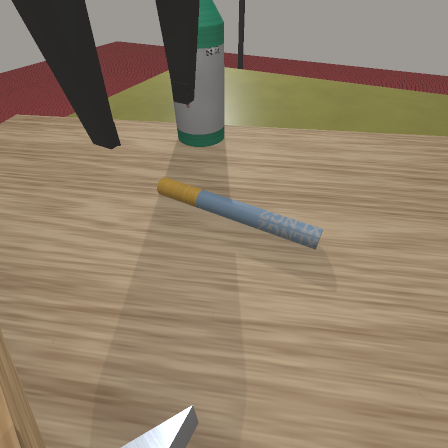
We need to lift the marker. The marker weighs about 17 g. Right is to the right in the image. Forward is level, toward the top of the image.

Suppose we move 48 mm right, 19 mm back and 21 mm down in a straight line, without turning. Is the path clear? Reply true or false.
true
